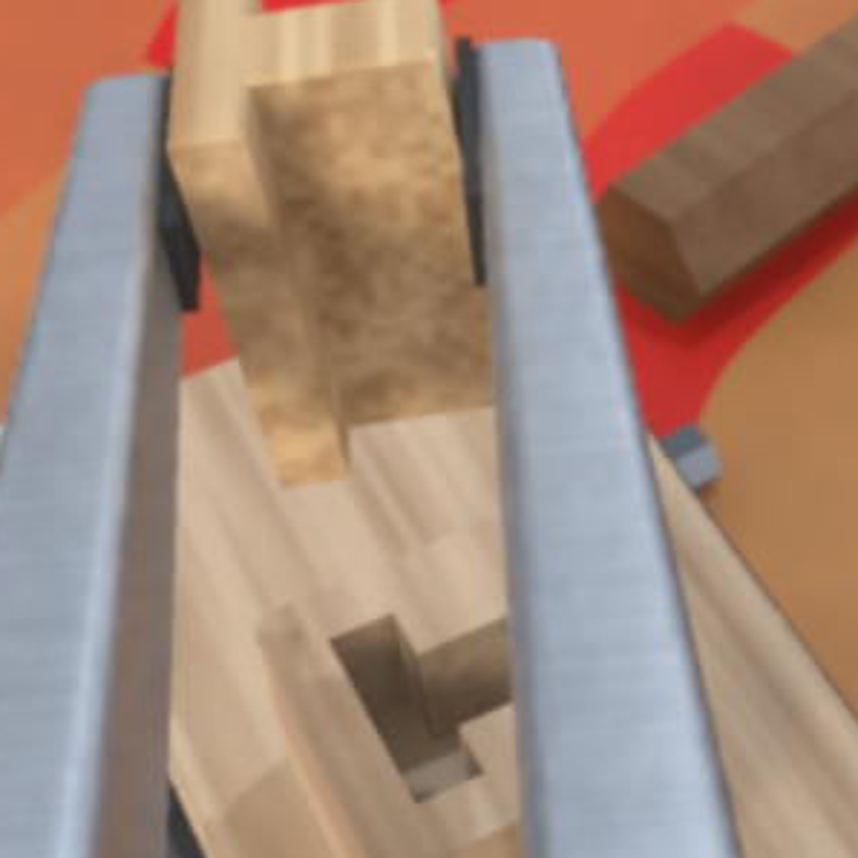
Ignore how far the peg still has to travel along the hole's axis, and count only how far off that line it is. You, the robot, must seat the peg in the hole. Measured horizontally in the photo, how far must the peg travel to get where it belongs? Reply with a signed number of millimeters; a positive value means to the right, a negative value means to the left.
+1.6 mm

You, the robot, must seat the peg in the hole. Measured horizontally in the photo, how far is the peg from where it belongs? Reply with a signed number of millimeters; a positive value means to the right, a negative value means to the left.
-1.6 mm

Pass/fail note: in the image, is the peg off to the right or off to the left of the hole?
Off to the left

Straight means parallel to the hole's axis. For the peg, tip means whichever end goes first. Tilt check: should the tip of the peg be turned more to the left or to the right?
left

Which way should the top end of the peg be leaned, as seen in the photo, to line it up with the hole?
Right

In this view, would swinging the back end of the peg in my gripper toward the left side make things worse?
Yes

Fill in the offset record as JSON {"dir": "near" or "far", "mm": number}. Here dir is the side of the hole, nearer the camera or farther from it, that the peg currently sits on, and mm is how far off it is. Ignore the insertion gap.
{"dir": "far", "mm": 5.5}

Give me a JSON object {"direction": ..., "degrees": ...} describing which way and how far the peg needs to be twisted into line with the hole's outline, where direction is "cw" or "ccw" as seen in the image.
{"direction": "ccw", "degrees": 22}

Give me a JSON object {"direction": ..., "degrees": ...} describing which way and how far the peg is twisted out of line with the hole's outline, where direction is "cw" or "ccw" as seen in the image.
{"direction": "cw", "degrees": 22}
